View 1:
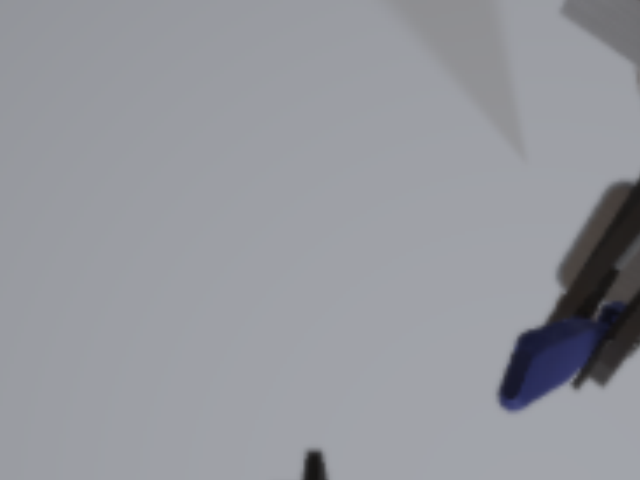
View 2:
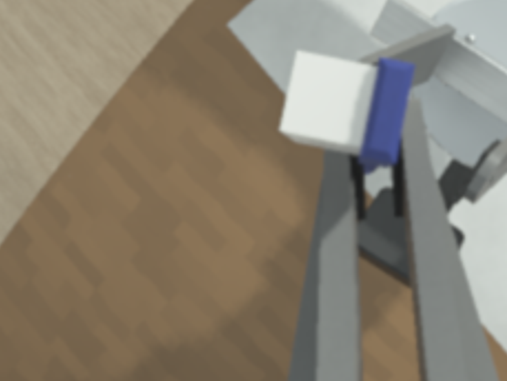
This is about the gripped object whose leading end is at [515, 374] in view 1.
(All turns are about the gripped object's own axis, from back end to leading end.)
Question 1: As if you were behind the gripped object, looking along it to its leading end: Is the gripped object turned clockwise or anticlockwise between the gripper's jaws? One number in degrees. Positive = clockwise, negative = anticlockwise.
+15
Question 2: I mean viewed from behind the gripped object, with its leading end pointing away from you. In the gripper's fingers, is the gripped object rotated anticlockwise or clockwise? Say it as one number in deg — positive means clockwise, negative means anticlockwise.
+15
